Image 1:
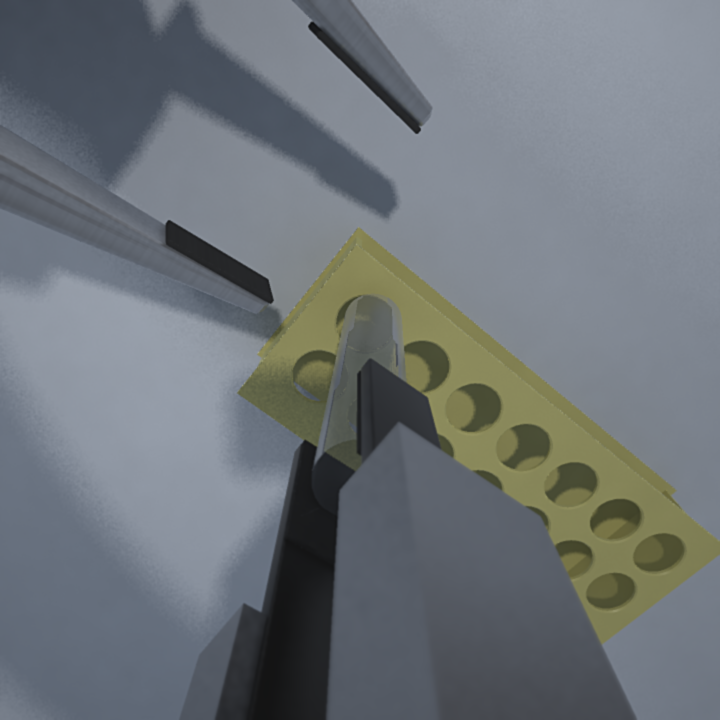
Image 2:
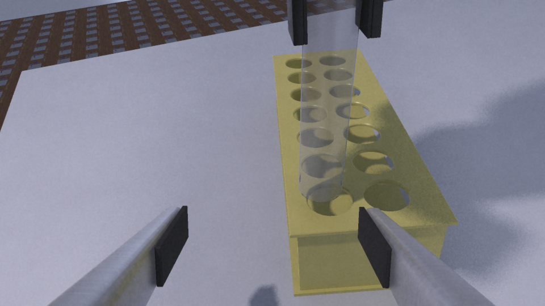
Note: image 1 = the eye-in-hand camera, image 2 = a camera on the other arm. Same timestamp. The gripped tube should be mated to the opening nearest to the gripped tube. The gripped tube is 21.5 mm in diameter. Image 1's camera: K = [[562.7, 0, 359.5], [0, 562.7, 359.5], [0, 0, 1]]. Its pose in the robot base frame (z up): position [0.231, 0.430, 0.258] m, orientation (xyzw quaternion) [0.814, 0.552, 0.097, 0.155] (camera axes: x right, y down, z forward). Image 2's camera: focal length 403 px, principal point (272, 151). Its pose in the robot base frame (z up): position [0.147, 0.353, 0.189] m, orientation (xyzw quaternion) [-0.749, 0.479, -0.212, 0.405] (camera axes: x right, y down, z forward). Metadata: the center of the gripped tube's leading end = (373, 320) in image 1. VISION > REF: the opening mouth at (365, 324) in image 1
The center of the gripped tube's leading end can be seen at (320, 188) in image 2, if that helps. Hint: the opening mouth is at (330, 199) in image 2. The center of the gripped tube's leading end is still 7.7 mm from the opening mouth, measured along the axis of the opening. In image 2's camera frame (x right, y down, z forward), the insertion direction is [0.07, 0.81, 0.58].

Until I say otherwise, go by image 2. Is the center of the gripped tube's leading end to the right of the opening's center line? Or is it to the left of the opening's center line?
left
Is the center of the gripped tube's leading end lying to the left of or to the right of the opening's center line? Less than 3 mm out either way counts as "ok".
left
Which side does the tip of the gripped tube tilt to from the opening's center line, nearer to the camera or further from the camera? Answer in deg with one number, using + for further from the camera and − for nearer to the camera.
-1
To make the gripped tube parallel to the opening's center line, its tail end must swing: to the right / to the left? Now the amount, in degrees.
left, 3°
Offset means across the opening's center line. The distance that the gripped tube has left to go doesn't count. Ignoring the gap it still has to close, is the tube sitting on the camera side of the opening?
Yes
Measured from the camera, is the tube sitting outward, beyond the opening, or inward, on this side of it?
Inward
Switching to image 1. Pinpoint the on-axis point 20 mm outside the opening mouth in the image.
(364, 341)
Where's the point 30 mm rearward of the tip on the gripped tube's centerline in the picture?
(371, 351)
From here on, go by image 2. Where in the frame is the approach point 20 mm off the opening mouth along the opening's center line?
(330, 168)
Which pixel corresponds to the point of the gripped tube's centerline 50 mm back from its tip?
(325, 99)
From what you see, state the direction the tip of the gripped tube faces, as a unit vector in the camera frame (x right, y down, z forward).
[0.02, 0.82, 0.58]
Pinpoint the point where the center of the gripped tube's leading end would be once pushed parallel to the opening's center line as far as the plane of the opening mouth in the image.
(320, 200)
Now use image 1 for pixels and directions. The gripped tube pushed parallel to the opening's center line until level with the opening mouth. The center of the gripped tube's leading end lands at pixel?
(373, 314)
